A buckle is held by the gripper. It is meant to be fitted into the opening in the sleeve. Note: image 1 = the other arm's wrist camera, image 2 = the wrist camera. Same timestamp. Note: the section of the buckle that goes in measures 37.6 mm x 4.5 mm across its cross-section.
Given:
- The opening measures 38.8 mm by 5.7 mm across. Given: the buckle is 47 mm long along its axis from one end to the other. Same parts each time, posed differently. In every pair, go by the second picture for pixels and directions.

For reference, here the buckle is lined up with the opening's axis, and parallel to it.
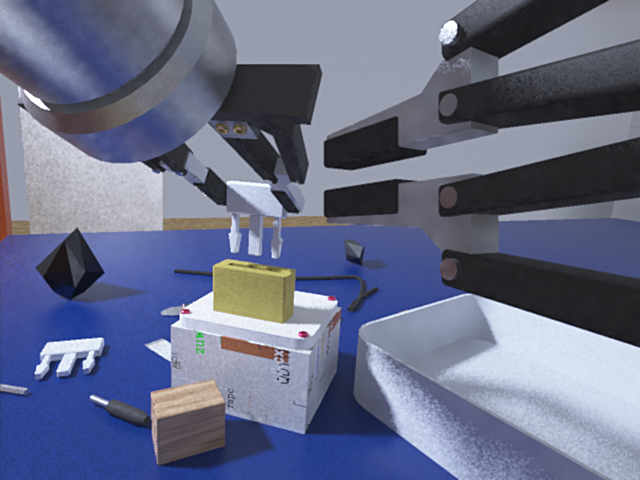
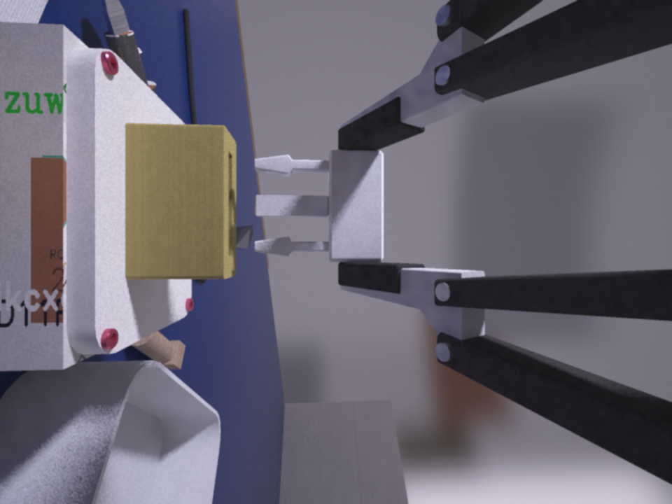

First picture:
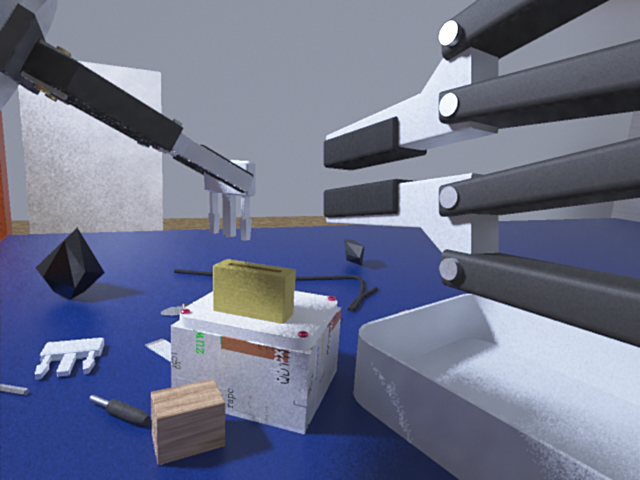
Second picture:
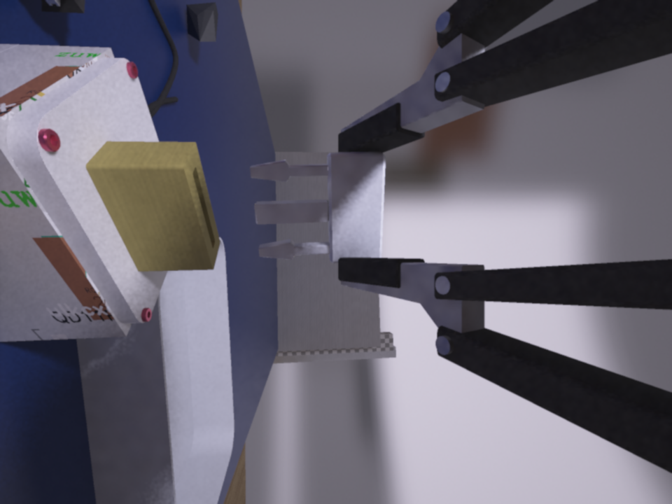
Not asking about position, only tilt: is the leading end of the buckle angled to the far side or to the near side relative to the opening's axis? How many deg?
Far side, 1 degree

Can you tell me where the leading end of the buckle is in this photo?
(255, 213)

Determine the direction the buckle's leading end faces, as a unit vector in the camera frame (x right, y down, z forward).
[-1.00, 0.04, -0.07]

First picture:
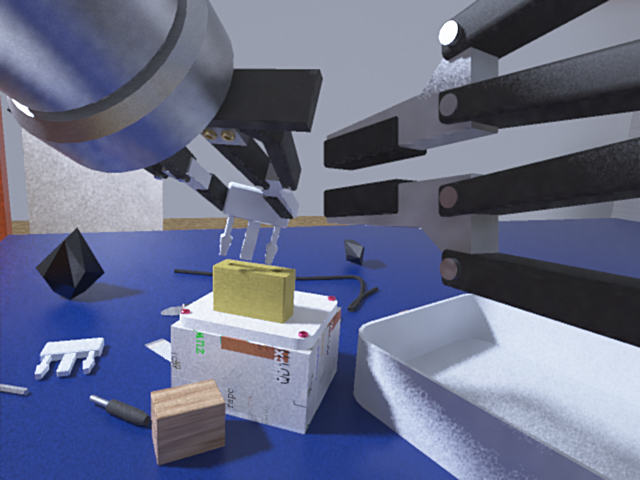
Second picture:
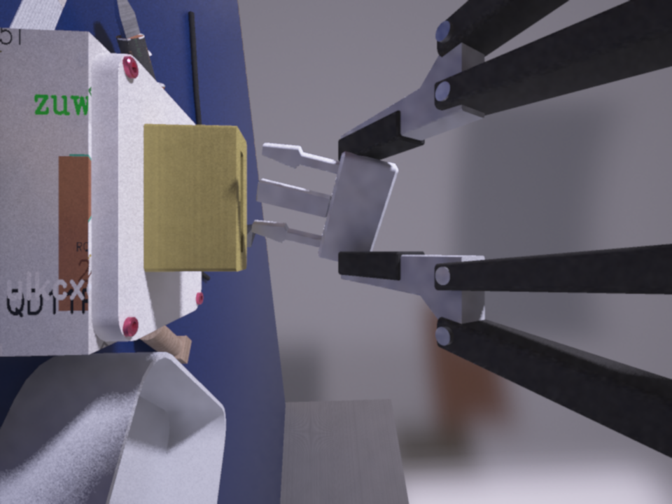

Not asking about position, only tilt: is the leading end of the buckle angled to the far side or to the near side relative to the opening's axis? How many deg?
Far side, 2 degrees

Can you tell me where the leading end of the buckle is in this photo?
(258, 189)

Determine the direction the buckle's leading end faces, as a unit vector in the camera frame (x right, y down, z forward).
[-0.97, -0.23, -0.07]
